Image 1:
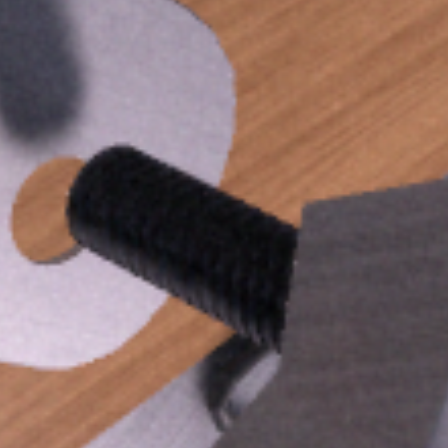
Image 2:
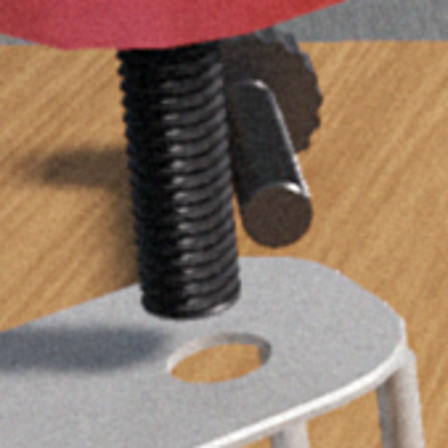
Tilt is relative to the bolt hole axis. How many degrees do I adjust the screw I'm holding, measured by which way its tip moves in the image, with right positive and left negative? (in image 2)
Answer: 3°
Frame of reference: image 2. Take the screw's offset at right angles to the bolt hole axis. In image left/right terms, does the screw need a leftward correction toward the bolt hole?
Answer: No
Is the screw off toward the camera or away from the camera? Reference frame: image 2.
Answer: away from the camera
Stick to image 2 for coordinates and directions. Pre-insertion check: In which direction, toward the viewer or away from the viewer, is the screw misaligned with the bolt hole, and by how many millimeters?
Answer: Away from the viewer, 3 mm
